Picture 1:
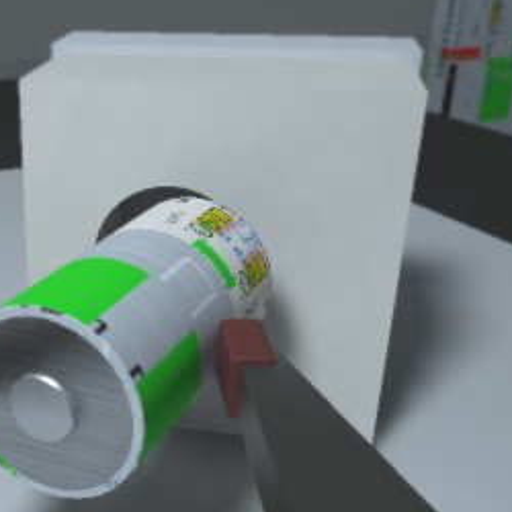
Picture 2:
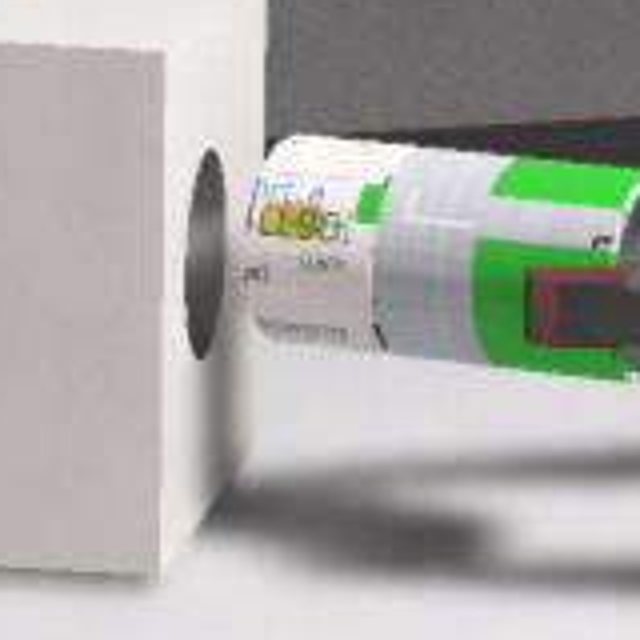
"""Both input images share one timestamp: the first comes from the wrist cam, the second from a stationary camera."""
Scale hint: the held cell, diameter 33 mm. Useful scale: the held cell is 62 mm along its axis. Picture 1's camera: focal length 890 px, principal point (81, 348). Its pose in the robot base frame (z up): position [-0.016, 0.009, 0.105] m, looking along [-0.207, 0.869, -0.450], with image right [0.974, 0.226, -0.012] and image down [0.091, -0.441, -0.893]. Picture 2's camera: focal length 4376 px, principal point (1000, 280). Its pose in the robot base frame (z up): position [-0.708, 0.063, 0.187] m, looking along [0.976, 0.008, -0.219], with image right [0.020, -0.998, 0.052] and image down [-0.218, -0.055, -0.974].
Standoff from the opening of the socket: 12 mm
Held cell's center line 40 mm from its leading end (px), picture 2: (522, 264)
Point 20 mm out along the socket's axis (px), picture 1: (154, 295)
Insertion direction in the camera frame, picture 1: [0.23, -0.44, 0.87]
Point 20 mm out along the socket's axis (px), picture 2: (333, 261)
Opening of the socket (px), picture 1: (168, 260)
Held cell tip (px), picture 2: (287, 238)
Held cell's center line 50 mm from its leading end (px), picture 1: (79, 376)
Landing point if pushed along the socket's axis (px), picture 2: (214, 234)
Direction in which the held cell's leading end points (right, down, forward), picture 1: [0.48, -0.39, 0.79]
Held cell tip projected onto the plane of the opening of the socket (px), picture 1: (201, 255)
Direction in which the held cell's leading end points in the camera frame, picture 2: [-0.96, -0.10, 0.27]
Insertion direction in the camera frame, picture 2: [-1.00, -0.05, 0.01]
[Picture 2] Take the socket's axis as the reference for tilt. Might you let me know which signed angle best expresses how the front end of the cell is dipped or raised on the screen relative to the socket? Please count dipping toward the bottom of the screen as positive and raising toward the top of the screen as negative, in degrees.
-3°
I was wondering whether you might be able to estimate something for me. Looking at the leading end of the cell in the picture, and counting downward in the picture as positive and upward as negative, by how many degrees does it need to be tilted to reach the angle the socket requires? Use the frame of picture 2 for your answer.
+3°
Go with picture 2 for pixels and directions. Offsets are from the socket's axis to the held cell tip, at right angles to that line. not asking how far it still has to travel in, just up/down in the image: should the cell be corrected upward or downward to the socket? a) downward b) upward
a
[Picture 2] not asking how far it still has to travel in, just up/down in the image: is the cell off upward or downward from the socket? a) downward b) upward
b
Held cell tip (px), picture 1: (194, 275)
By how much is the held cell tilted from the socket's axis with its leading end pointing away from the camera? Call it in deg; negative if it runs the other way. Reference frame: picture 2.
15
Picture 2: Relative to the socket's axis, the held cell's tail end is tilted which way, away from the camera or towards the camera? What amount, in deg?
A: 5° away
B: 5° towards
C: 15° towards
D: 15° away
C
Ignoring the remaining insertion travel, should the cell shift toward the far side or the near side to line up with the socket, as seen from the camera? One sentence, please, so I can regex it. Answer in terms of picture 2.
It should shift toward the near side.
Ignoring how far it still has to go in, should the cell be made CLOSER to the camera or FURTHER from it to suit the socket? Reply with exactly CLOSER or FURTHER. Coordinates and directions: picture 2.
CLOSER
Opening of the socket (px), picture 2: (205, 254)
